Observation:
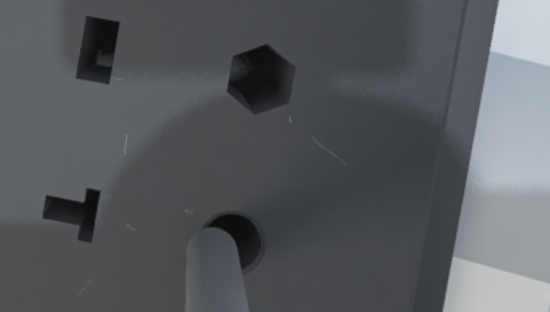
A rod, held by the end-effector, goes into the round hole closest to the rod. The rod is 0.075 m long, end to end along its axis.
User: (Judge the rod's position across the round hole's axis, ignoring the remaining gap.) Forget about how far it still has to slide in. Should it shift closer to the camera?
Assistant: Yes
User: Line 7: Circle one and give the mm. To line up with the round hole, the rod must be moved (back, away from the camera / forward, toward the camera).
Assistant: Forward, toward the camera, 1.2 mm
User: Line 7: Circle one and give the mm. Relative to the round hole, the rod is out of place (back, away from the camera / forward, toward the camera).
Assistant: Back, away from the camera, 1.2 mm
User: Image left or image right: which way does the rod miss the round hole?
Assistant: Image left
